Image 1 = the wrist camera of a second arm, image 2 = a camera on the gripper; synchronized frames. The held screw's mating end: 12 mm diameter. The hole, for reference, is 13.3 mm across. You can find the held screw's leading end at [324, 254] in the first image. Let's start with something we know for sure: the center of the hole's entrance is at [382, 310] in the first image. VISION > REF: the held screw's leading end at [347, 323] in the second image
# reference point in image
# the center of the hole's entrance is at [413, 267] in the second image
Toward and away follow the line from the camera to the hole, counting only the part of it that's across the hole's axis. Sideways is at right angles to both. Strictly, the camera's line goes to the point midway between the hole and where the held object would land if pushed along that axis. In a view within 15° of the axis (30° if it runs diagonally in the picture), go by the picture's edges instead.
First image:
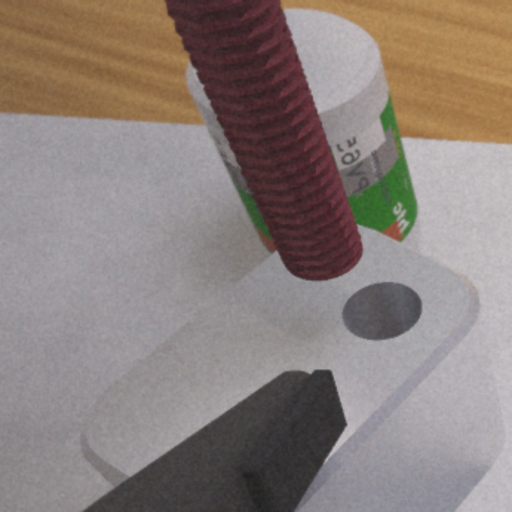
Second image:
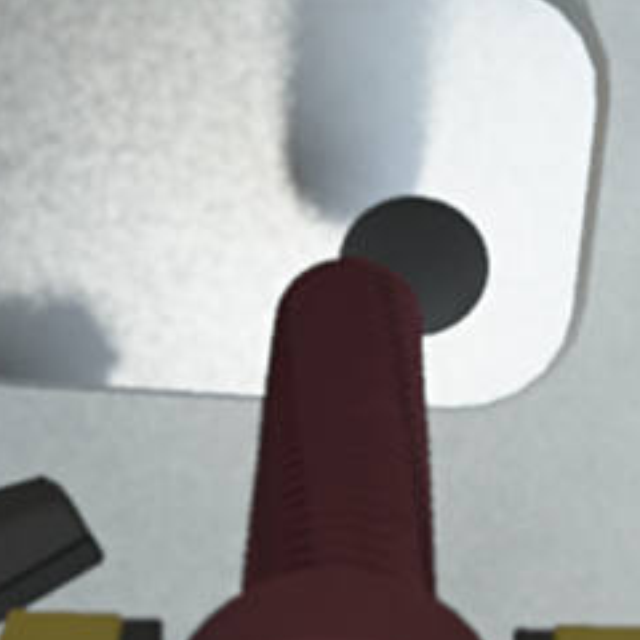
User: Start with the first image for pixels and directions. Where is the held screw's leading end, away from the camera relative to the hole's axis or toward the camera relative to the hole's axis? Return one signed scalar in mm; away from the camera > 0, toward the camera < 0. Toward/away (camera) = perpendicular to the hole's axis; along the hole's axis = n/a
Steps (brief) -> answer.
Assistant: The first image: leading end at [324, 254], hole at [382, 310]
The second image: leading end at [347, 323], hole at [413, 267]
Let g be the gap along the axis, d the offset away from the first image's camera, and s the offset to the right in the first image
s ≈ -5.4 mm
In the first image it looks 10.0 mm out along the axis: 0.7 g + 0.71 d + 0.02 s = 10.0
In the second image it looks 4.1 mm out along the axis: 0.37 g - 0.7 d + 0.61 s = 4.1
Solving: g = 16.4 mm, d = -1.9 mm
Answer: -1.9

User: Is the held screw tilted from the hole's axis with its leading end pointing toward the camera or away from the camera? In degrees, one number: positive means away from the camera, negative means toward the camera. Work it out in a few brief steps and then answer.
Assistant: If it were straight, the held screw would be seen about 49° from end-on
It's seen about 49° from end-on
Its back end leans 49 - 49 = 0°
Answer: 0

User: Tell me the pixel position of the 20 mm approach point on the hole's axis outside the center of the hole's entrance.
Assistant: [350, 218]

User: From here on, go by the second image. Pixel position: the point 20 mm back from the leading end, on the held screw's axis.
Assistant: [343, 437]

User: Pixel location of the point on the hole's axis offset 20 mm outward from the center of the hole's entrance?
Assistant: [417, 363]

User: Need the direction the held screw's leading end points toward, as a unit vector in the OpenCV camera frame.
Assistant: [-0.01, -0.43, 0.90]

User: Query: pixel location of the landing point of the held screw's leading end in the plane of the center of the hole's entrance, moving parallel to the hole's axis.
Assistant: [349, 247]

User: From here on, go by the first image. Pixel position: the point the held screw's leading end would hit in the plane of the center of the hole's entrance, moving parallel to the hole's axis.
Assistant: [353, 328]

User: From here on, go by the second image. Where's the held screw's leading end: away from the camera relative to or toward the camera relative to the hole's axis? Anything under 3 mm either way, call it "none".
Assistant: none
